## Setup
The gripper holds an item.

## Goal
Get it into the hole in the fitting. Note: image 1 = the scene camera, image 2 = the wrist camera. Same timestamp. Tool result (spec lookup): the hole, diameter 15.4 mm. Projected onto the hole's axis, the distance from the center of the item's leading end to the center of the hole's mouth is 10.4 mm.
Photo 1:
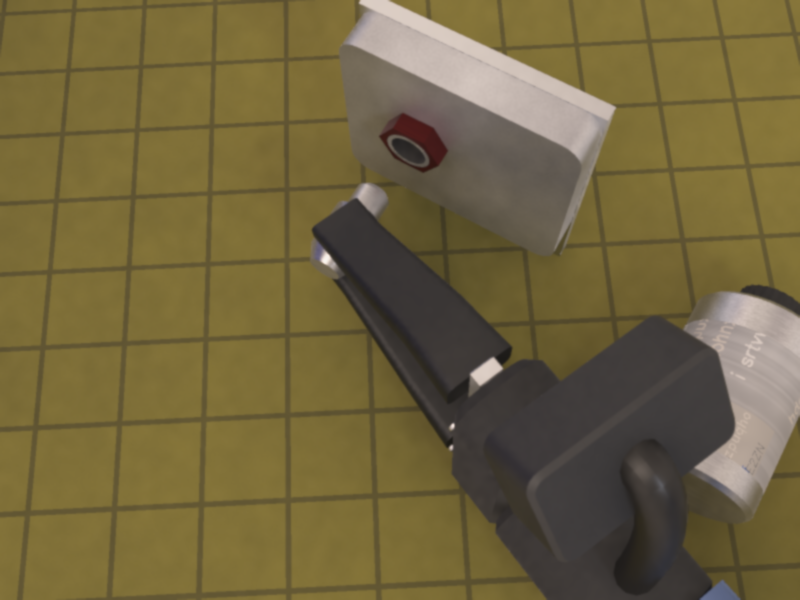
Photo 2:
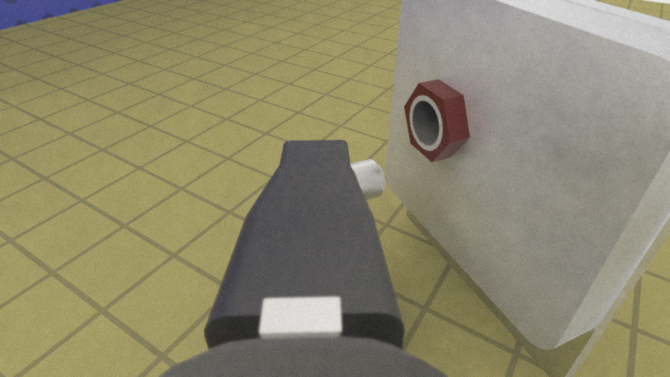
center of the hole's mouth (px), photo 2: (425, 123)
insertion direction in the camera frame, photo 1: [0.50, -0.81, 0.30]
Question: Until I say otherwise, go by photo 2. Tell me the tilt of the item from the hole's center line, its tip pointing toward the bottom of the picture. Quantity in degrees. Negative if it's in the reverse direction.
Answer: +1
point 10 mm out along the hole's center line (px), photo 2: (399, 129)
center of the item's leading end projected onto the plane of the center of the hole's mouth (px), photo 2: (401, 170)
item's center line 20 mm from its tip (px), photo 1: (351, 228)
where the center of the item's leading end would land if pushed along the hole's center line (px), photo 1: (388, 171)
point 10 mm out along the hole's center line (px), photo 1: (395, 170)
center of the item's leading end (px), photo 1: (376, 191)
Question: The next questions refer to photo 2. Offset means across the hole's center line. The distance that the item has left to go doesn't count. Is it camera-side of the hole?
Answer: No.
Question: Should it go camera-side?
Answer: Yes.
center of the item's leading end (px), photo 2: (378, 176)
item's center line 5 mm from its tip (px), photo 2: (367, 179)
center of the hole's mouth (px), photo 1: (408, 151)
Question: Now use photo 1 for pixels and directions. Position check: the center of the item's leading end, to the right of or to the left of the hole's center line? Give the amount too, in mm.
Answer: 2.0 mm left
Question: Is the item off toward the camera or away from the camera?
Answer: away from the camera
